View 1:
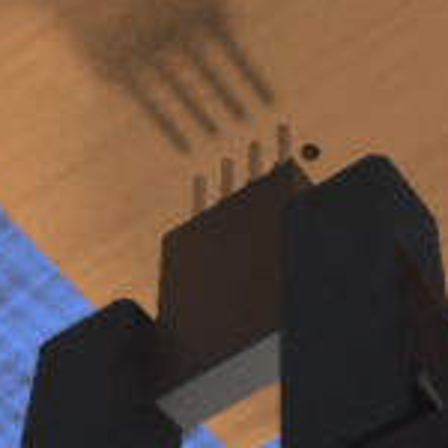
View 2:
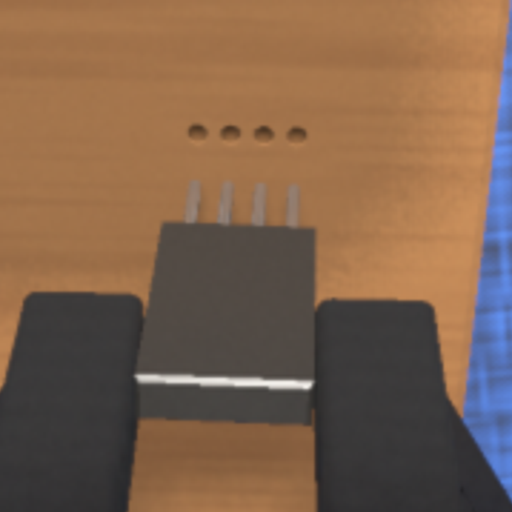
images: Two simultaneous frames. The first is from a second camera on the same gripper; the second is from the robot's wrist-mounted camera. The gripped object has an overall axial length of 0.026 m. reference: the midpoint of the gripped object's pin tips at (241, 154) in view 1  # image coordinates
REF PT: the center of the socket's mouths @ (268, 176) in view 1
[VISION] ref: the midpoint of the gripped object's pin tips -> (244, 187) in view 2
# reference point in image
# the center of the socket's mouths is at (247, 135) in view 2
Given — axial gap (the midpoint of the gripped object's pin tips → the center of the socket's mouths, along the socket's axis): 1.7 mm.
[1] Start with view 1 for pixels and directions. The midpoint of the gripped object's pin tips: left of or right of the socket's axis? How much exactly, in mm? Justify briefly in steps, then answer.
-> Tip at (241, 154), socket at (268, 176)
Gap along the axis ≈ 1.7 mm
Pushed straight in, it lands at (242, 142)
Its miss has a component of 27.3 px left
Scale that way ≈ 13.19 px/mm
Offset = 27.3 / 13.19 = 2.1 mm
Answer: 2.1 mm left

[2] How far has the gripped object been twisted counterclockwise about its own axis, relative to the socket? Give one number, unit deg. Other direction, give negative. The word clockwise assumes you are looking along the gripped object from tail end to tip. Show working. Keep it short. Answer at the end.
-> Across its tip, its midline runs from (195, 182) to (288, 126)
Matched to the socket, that would run from (195, 182) to (288, 126)
So it's rolled about 0°
Answer: 0

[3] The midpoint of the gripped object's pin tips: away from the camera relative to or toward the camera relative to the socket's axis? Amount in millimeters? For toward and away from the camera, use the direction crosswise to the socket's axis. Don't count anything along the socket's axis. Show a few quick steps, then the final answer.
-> View 1: tip at (241, 154), socket at (268, 176)
View 2: tip at (244, 187), socket at (247, 135)
Let g be the gap along the axis, d the offset away from view 1's camera, and s the offset to the right in view 1
s ≈ -2.1 mm
In view 1 it looks -1.5 mm out along the axis: 0.55 g + 0.84 d + 0.01 s = -1.5
In view 2 it looks 4.0 mm out along the axis: 0.5 g - 0.7 d - 0.51 s = 4.0
Solving: g = 1.8 mm, d = -2.9 mm
Answer: 2.9 mm toward

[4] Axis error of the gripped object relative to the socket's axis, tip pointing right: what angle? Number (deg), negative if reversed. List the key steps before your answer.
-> Tip at (241, 154)
20 mm back along its center line: (241, 318)
If it were straight, that would be at (232, 322)
The difference has a component of 7.9 px right
At about 15.71 px/mm, that's 7.9 / 15.71 = 0.5 mm
Its tail end leans asin(0.5 / 20) = 1° that way, so its tip points left
Answer: -1

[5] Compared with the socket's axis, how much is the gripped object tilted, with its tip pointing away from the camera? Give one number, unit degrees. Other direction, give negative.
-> 1

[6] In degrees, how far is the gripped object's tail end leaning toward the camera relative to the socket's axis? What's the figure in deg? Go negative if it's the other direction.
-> 1
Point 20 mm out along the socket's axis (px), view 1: (264, 342)
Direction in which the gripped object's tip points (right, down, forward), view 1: [-0.03, -0.49, 0.87]
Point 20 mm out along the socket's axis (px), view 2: (241, 287)
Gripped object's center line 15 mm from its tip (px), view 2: (233, 302)
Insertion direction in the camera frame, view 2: [-0.01, -0.51, 0.86]
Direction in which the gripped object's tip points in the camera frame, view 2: [0.02, -0.50, 0.86]
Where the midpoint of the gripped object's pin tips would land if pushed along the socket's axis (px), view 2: (244, 175)
